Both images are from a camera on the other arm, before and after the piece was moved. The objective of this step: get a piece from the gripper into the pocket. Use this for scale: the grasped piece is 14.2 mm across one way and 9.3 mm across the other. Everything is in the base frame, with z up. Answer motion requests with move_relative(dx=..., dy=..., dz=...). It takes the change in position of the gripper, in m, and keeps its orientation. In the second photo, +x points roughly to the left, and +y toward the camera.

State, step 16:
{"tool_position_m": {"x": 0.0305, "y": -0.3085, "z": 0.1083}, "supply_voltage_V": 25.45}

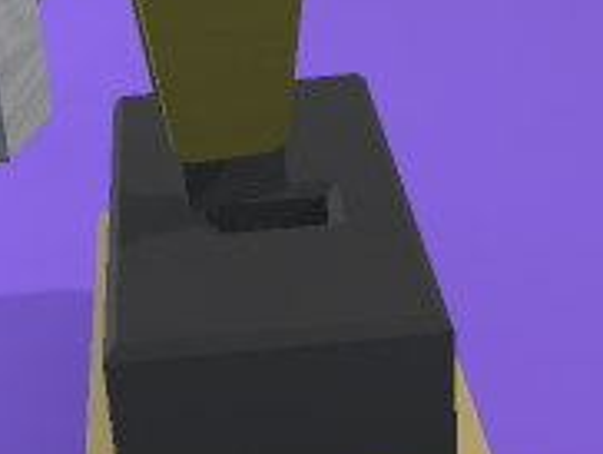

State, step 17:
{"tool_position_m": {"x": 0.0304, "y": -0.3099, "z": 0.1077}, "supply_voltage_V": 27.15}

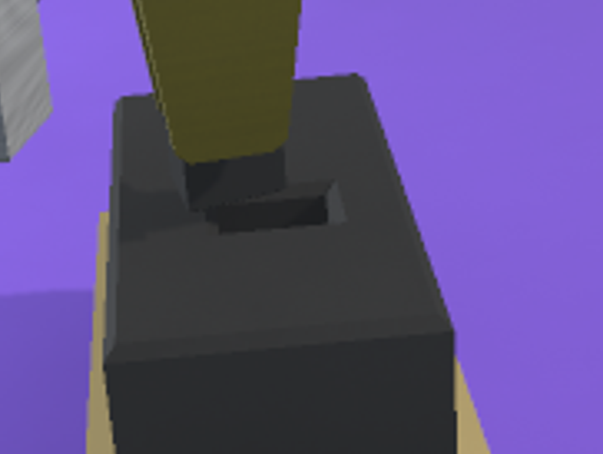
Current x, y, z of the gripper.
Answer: {"x": 0.0304, "y": -0.3099, "z": 0.1077}
